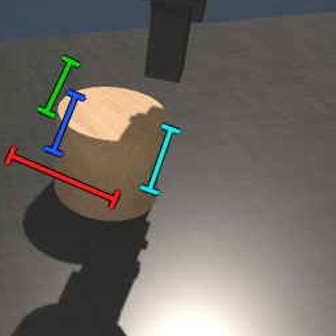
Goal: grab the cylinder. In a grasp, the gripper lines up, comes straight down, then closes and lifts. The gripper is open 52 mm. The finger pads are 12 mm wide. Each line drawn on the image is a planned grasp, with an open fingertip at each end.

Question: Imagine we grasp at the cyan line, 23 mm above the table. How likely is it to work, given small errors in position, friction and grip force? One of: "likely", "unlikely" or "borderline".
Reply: unlikely
